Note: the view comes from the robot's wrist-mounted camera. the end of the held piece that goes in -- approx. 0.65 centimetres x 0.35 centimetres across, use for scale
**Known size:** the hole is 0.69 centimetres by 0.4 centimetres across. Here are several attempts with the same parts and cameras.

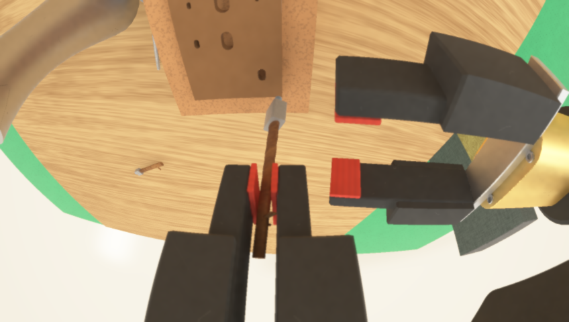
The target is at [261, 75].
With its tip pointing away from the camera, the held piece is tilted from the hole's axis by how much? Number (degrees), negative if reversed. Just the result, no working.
-9

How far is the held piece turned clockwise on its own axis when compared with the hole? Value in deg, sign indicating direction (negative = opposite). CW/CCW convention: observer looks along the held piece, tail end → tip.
25

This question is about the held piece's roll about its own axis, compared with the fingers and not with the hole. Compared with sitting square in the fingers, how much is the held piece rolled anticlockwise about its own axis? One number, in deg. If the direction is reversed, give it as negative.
-24

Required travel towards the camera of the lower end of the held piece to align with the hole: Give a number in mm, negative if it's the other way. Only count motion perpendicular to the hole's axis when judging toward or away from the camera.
8.4

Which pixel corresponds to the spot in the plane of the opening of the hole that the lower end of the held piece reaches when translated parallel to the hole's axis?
[277, 89]

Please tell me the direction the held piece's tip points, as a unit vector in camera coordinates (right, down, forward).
[0.08, -0.88, 0.47]

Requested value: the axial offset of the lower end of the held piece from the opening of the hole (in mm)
9.3 mm

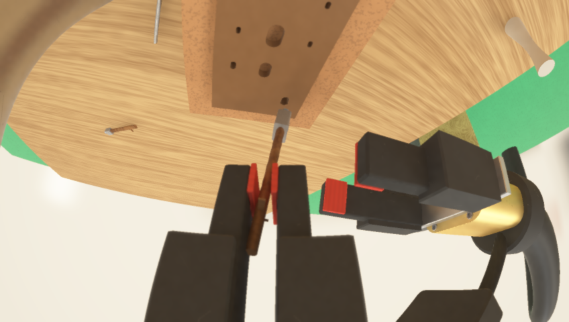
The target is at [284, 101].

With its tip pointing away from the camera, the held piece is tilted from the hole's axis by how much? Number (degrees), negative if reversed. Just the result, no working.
15

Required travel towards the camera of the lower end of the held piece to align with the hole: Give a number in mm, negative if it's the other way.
-0.1

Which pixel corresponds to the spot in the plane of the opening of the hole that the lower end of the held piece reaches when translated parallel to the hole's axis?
[284, 101]

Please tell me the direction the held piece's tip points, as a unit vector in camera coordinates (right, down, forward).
[0.15, -0.75, 0.64]

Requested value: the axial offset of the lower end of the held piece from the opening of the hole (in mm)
8.2 mm

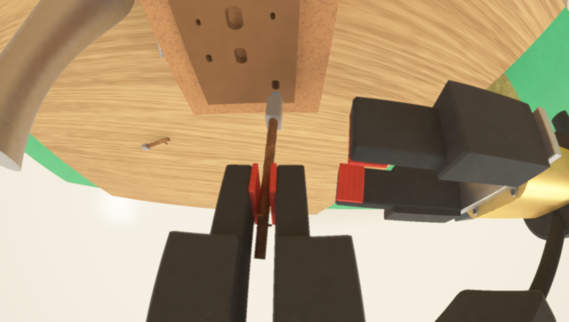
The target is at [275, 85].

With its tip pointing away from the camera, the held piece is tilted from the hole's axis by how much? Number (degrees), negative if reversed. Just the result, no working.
-2

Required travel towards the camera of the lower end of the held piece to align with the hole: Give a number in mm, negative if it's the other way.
-1.2

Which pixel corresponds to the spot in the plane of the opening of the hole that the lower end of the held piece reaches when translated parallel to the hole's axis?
[276, 83]

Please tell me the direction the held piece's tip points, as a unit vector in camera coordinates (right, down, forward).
[0.07, -0.92, 0.39]

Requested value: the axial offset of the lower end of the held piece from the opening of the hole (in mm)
8.2 mm

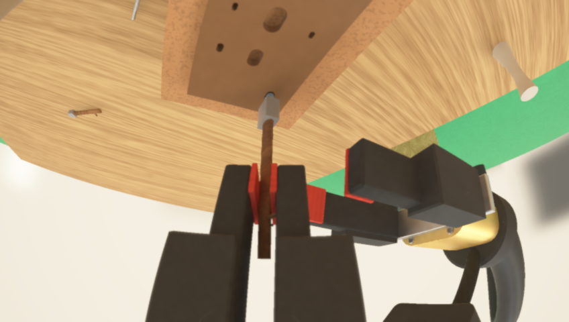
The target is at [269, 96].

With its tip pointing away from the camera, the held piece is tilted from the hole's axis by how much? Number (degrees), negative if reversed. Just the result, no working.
0

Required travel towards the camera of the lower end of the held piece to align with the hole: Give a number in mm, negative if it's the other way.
0.1

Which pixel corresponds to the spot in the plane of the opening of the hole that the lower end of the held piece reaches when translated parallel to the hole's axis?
[269, 96]

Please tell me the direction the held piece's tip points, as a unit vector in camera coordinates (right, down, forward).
[0.00, -0.90, 0.43]

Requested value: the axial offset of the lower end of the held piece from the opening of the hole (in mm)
0.6 mm

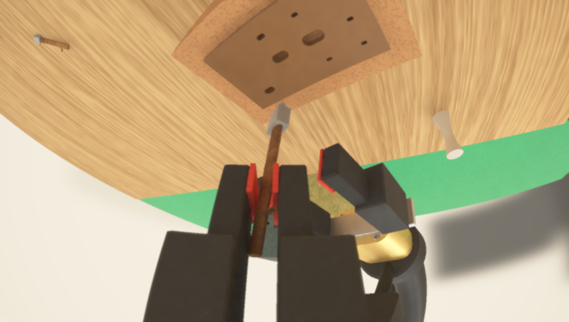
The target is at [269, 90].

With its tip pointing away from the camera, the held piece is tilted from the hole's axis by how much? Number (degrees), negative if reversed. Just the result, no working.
5

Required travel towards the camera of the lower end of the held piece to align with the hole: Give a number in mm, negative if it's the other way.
-6.6

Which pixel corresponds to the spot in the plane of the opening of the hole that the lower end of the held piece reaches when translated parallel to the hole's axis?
[283, 83]

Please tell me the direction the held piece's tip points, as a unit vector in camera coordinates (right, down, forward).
[0.12, -0.82, 0.57]

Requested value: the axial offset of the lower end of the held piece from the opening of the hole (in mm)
18.5 mm

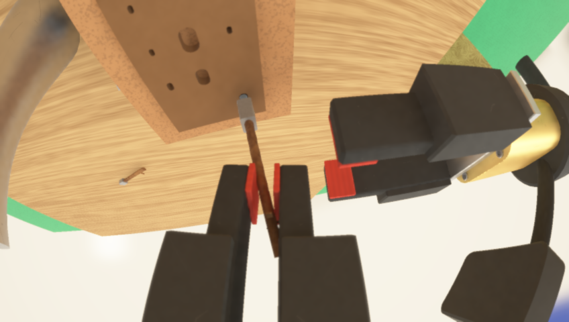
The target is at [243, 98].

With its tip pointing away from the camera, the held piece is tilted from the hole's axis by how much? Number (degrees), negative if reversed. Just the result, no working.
0

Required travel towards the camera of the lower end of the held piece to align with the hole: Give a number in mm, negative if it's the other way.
-0.1

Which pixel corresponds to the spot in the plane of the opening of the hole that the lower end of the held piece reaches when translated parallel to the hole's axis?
[243, 98]

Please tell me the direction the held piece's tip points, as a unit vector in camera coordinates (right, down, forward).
[-0.25, -0.89, 0.39]

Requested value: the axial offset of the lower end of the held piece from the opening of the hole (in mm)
0.2 mm

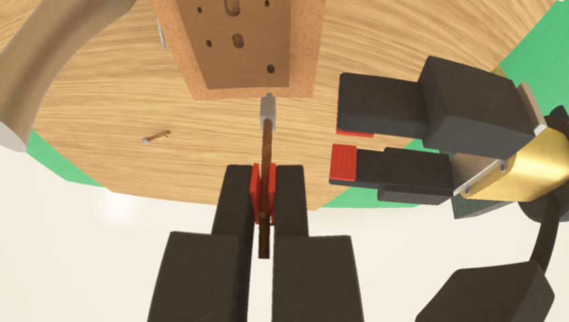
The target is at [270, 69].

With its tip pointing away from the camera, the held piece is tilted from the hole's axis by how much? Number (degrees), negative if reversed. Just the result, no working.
0

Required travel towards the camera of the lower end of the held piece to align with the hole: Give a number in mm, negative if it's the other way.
0.0

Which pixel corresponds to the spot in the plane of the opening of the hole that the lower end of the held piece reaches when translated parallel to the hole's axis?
[270, 69]

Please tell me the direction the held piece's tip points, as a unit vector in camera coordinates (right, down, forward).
[0.00, -0.91, 0.42]

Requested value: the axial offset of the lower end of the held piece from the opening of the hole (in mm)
20.6 mm

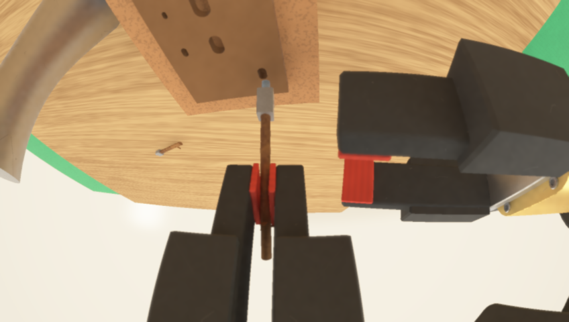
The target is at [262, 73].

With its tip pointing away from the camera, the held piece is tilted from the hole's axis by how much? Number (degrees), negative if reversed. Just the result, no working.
-16

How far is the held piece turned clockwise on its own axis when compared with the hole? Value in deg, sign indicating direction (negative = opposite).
7

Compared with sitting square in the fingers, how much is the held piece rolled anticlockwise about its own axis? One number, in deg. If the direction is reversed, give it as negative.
0

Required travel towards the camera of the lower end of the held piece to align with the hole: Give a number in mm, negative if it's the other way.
1.0

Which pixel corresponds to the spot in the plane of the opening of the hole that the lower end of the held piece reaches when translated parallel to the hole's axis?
[266, 75]

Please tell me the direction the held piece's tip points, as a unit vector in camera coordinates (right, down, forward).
[-0.01, -0.99, 0.15]

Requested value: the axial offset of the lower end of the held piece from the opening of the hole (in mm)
4.9 mm
